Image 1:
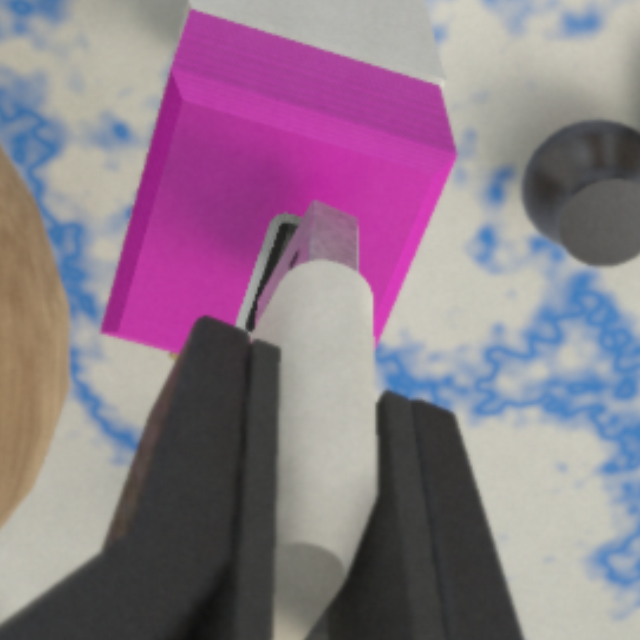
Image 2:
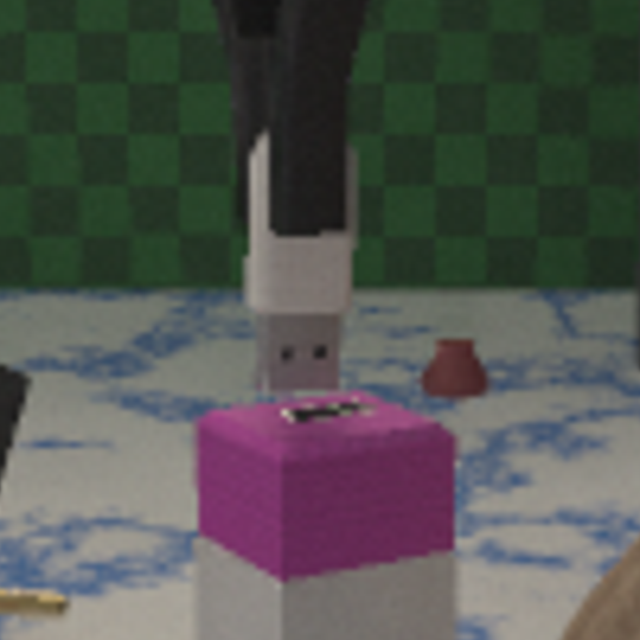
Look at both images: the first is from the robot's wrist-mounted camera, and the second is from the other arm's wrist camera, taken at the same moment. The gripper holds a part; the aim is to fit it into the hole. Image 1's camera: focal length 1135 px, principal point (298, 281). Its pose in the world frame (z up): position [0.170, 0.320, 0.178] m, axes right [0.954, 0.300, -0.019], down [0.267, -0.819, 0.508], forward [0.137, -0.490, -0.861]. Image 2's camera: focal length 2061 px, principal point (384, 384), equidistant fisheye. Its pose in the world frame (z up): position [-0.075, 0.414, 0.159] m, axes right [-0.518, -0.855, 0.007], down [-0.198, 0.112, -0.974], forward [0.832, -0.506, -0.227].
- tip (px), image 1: (307, 260)
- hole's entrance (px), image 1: (288, 284)
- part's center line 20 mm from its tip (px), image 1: (297, 396)
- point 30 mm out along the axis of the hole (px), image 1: (276, 495)
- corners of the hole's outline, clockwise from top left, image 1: (281, 220), (335, 235), (294, 344), (243, 330)
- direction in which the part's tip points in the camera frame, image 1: [0.04, -0.53, 0.85]
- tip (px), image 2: (296, 388)
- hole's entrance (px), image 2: (328, 411)
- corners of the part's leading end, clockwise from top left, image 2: (253, 387), (328, 382), (340, 389), (263, 394)
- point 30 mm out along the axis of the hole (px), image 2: (328, 211)
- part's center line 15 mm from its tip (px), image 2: (299, 288)
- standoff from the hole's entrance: 4.0 mm
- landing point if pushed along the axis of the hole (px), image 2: (296, 415)
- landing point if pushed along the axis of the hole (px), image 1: (307, 238)
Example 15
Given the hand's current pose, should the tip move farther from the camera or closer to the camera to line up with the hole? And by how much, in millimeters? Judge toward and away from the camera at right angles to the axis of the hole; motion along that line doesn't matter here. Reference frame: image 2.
2.3 mm farther
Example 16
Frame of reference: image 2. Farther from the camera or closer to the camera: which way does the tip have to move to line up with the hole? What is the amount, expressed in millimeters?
2.3 mm farther
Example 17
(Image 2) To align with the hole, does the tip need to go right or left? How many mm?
4.7 mm right
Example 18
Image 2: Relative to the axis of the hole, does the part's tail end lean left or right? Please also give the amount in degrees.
2° right
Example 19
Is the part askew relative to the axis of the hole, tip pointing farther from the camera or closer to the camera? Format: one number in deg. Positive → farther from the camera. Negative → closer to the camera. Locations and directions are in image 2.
0
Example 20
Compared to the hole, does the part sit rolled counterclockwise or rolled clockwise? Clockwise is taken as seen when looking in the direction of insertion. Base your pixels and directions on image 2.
clockwise
